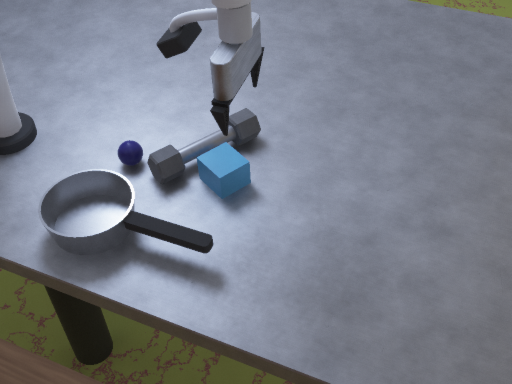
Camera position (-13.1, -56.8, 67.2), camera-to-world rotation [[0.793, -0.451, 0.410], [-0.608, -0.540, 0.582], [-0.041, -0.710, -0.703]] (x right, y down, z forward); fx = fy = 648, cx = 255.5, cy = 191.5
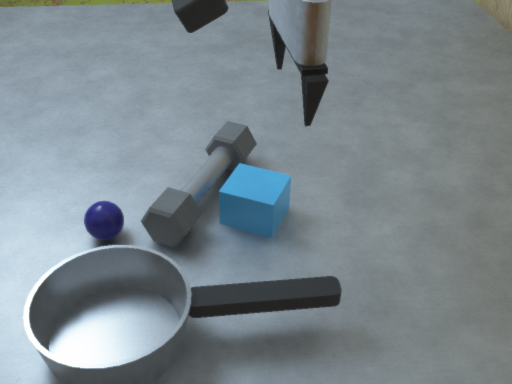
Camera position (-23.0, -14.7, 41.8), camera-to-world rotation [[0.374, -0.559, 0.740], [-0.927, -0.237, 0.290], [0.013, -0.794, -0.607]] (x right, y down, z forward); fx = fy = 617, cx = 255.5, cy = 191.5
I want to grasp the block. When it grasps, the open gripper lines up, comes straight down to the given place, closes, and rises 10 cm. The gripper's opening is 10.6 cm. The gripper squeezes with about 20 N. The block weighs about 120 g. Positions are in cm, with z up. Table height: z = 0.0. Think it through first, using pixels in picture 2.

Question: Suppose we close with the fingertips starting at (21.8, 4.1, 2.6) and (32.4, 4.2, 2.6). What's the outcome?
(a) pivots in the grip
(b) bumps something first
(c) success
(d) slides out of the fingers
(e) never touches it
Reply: Open fingertips: (244, 207) and (279, 153)
Their height above the table: 2.6 cm
Way in: a finger hits the block at (246, 195).
Answer: b
